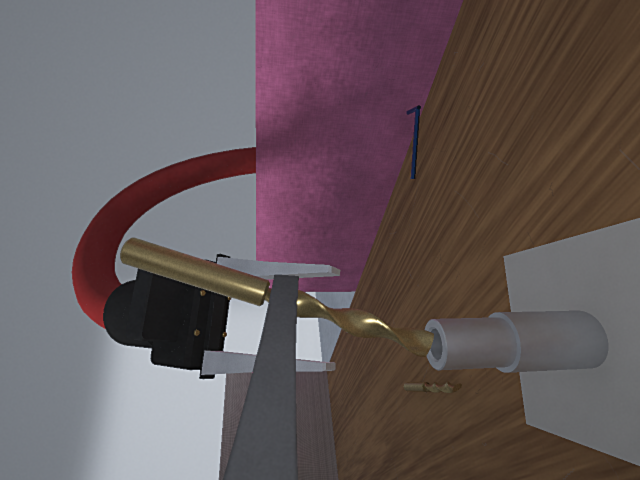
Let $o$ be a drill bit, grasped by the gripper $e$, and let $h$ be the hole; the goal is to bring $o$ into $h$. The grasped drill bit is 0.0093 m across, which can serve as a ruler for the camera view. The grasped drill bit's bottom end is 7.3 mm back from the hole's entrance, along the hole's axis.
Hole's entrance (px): (434, 344)
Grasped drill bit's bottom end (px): (428, 345)
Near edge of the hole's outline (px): (441, 343)
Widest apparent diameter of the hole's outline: 31 px
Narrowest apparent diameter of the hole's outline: 13 px
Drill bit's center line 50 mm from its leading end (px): (293, 302)
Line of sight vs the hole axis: 64°
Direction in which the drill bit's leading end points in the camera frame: [0.95, 0.31, 0.07]
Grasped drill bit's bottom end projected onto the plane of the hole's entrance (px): (448, 344)

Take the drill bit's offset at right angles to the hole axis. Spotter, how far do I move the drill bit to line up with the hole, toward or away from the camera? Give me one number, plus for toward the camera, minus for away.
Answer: -11.1 mm

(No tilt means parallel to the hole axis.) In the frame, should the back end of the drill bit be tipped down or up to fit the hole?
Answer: down
